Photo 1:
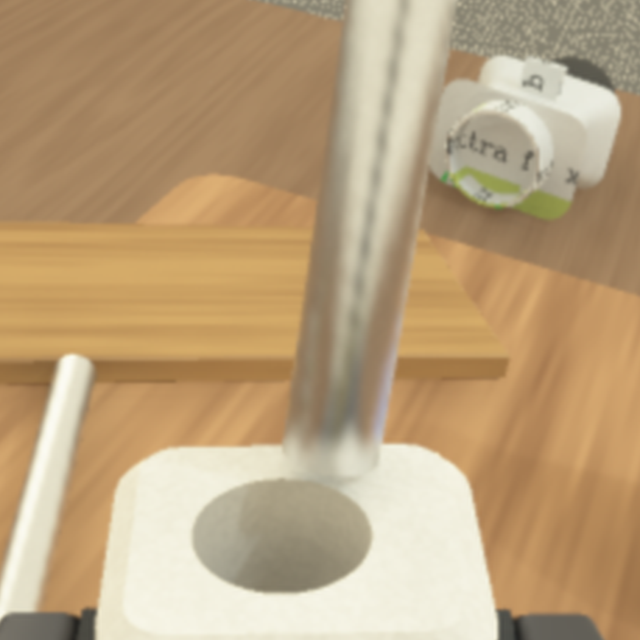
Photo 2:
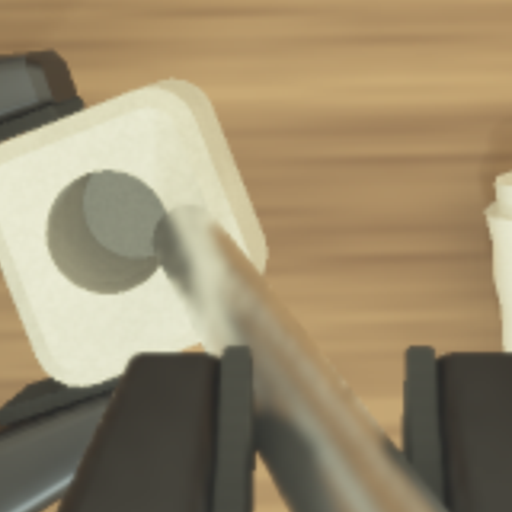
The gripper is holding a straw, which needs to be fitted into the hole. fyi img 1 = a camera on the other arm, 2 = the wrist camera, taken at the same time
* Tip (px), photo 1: (330, 453)
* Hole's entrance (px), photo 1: (281, 533)
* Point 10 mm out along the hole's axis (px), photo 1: (280, 433)
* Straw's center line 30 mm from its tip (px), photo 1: (382, 117)
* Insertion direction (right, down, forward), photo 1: [0.01, 0.86, 0.51]
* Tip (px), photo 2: (188, 240)
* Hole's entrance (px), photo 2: (107, 232)
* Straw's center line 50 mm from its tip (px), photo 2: (259, 351)
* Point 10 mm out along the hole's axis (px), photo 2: (95, 243)
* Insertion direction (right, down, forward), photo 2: [0.01, 0.01, 1.00]
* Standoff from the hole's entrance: 1.6 mm
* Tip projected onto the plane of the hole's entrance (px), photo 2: (189, 238)
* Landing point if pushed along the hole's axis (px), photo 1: (330, 468)
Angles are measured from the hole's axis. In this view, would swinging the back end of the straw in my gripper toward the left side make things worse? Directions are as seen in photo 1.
No
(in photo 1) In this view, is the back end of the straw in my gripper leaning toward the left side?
No
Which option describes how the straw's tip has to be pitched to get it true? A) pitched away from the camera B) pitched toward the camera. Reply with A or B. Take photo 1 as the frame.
A
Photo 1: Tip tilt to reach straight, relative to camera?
10° away from the camera.
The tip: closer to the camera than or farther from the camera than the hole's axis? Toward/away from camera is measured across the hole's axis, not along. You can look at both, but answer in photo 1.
Farther
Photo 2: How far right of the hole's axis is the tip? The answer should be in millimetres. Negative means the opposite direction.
9.9
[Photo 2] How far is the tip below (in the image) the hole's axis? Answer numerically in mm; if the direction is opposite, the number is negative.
0.7
